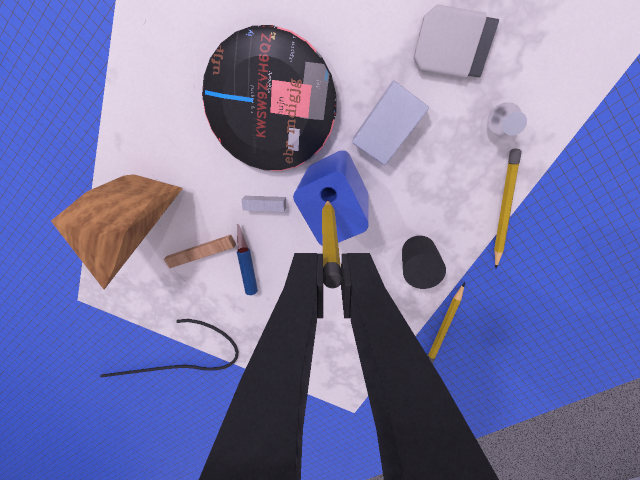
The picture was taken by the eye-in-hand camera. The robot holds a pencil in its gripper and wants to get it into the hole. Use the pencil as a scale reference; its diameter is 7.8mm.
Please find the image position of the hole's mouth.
[328, 195]
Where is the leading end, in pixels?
[327, 200]
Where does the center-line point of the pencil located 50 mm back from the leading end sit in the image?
[329, 230]
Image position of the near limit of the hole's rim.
[330, 188]
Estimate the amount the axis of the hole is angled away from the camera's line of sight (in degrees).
21 degrees
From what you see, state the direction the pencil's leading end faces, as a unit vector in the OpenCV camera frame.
[0.00, -0.42, 0.91]
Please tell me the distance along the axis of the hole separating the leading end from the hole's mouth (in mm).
1.6 mm
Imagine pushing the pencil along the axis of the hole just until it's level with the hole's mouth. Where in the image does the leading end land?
[327, 199]
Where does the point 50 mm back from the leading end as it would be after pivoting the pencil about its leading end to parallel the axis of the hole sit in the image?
[318, 233]
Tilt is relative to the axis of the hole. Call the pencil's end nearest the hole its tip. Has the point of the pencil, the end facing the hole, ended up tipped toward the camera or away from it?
Away from it
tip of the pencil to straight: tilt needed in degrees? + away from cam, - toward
-4°
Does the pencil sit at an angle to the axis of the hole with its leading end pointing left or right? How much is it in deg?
Left, 6 degrees
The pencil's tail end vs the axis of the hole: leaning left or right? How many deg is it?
Right, 6 degrees
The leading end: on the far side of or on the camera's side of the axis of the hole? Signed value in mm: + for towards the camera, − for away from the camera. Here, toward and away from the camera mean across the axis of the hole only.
-2.9
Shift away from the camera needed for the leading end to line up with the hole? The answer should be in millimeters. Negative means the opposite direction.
-2.9
